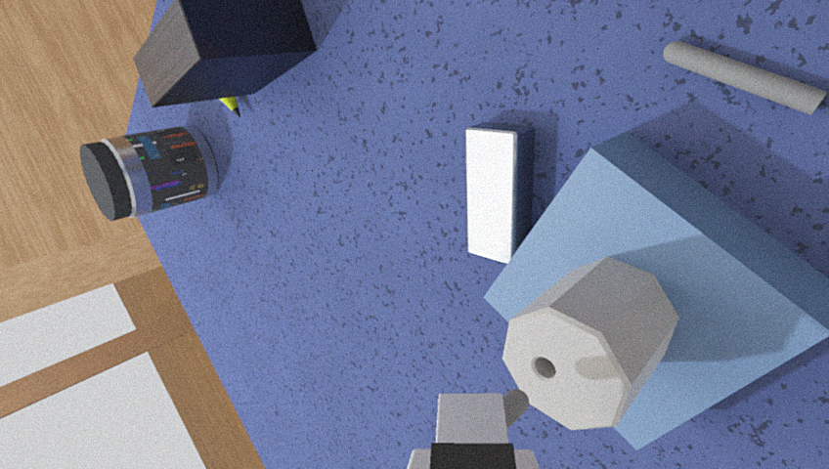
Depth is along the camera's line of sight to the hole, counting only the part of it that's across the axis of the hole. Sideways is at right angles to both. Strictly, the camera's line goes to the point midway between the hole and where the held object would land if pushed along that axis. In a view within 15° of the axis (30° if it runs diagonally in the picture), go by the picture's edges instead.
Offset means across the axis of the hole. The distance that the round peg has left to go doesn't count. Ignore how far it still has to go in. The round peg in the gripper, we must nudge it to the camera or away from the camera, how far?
Away from the camera, 0.7 mm.

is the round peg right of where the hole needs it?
yes

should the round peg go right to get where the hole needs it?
no

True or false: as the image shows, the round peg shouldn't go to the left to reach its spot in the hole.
False

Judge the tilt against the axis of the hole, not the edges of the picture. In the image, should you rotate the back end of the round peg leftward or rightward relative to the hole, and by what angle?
Rightward, 3°
